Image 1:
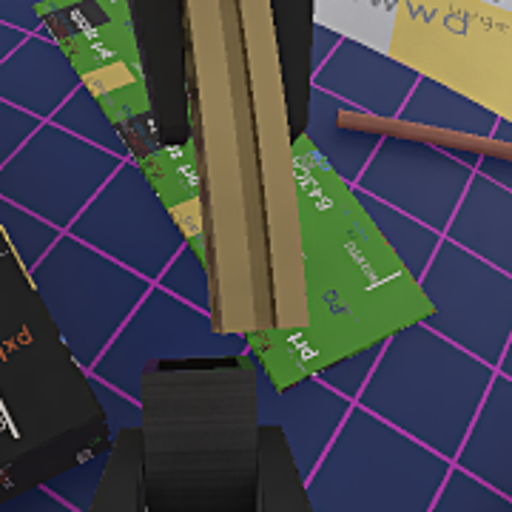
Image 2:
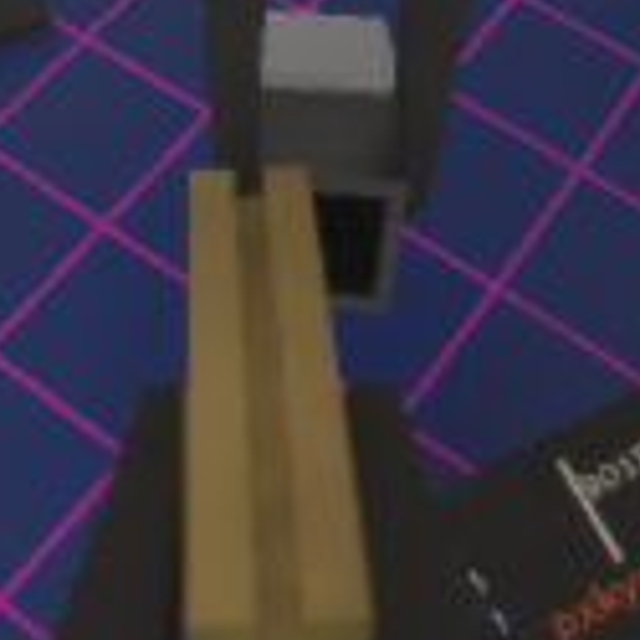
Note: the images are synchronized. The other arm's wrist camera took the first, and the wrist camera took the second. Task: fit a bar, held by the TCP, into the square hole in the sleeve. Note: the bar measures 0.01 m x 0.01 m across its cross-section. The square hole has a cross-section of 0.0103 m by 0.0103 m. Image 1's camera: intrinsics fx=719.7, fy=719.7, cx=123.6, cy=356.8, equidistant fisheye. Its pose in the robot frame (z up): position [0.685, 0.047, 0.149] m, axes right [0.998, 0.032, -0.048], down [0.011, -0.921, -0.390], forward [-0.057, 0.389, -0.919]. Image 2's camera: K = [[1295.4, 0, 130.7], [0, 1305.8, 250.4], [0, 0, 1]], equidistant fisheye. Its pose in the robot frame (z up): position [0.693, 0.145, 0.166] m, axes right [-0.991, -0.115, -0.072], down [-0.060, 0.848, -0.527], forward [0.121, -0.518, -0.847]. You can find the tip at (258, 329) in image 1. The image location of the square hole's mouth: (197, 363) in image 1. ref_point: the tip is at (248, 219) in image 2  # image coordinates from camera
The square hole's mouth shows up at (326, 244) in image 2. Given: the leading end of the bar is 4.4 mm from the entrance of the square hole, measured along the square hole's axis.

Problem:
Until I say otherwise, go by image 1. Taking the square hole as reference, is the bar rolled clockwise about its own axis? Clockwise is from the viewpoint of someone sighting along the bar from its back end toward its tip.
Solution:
no
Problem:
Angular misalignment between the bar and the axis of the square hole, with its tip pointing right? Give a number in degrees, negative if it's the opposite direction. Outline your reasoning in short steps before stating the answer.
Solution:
Tip at (258, 329)
30 mm back along its center line: (232, 87)
If it were straight, that would be at (245, 82)
The difference has a component of 12.8 px left
At about 8.17 px/mm, that's 12.8 / 8.17 = 1.6 mm
Its back end leans asin(1.6 / 30) = 3° that way, so its tip points right
So: 3
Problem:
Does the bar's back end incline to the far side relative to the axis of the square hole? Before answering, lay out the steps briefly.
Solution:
If it were straight, the bar would be seen about 85° from end-on
It's seen about 89° from end-on
Its back end leans 89 - 85 = 4° to the far side, so its tip points to the near side
So: yes
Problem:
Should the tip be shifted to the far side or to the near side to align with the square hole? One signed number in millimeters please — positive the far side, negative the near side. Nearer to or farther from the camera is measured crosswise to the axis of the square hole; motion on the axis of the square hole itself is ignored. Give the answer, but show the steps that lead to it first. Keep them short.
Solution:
Image 1: tip at (258, 329), square hole at (197, 363)
Image 2: tip at (248, 219), square hole at (326, 244)
Let g be the gap along the axis, d the offset away from image 1's camera, and s the offset to the right in image 1
s ≈ 7.6 mm
In image 1 it looks 3.8 mm out along the axis: 0.99 g + 0.13 d - 0.01 s = 3.8
In image 2 it looks -2.8 mm out along the axis: 0.47 g + 0.86 d - 0.21 s = -2.8
Solving: g = 4.4 mm, d = -3.8 mm
So: 3.8
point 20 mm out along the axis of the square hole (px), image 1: (191, 204)
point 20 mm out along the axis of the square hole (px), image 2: (337, 364)
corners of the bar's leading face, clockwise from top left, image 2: (188, 171), (305, 166), (306, 265), (194, 270)
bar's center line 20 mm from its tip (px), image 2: (259, 359)
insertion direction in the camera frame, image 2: [0.08, -0.47, 0.88]
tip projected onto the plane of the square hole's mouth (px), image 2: (249, 197)
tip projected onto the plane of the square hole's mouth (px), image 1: (259, 366)
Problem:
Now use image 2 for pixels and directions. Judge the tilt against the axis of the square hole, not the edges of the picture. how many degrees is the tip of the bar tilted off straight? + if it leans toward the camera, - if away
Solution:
+4°
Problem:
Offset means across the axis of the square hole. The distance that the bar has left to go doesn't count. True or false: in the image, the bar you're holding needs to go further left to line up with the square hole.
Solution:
False
